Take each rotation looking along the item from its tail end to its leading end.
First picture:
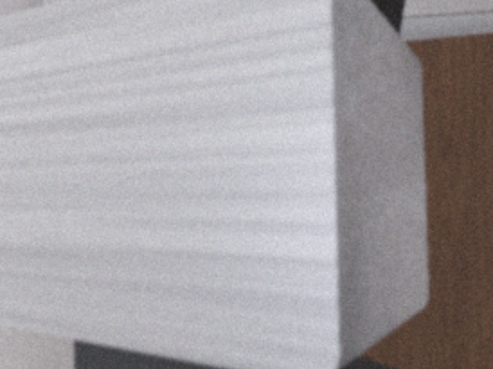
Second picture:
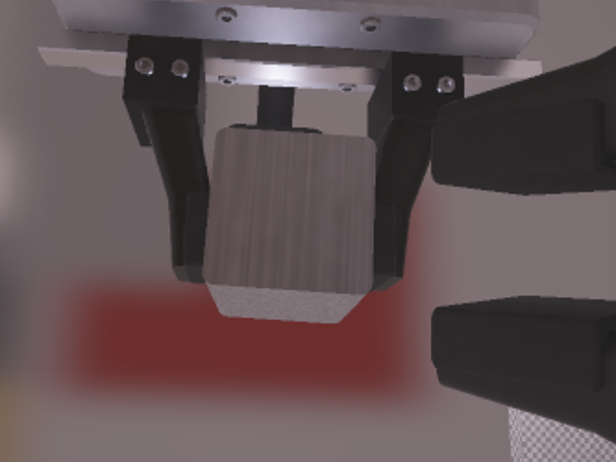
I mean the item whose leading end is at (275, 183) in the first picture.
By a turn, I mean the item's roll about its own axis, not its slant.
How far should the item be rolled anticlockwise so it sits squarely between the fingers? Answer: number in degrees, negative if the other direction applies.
-1.6
